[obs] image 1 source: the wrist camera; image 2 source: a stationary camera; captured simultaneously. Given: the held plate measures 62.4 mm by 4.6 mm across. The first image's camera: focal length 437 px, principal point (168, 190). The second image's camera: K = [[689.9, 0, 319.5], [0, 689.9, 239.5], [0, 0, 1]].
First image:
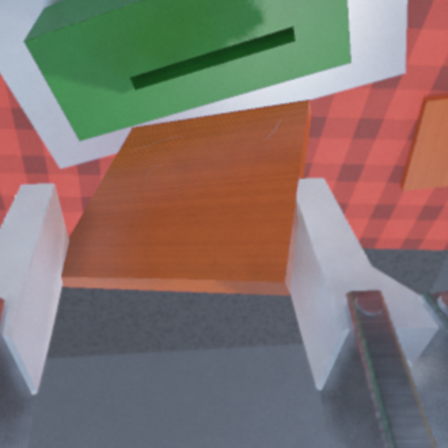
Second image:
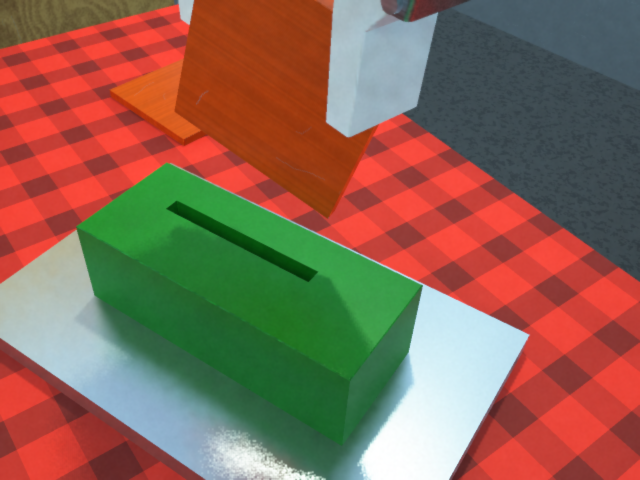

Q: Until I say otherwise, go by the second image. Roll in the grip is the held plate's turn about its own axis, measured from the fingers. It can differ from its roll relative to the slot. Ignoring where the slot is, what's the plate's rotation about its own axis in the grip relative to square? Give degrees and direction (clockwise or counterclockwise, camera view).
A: 21° counterclockwise
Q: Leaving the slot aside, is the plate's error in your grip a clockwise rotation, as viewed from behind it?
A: No
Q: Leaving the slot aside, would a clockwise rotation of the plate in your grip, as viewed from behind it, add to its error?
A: No
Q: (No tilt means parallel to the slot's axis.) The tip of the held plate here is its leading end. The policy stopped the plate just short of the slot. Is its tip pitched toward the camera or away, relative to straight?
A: Its tip is pitched away from the camera.
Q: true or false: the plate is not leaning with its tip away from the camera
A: false
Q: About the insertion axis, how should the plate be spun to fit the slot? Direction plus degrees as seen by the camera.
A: CW 3°
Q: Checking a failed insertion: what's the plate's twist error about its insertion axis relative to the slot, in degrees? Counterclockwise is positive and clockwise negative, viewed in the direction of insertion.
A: 3°
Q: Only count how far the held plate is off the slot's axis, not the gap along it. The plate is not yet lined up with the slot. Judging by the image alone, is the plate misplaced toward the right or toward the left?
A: Toward the right
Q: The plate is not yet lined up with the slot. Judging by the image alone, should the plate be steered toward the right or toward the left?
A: Toward the left
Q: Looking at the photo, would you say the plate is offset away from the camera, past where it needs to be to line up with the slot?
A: Yes
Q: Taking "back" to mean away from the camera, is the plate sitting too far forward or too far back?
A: too far back
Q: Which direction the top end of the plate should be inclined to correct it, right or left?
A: It should be inclined to the left.
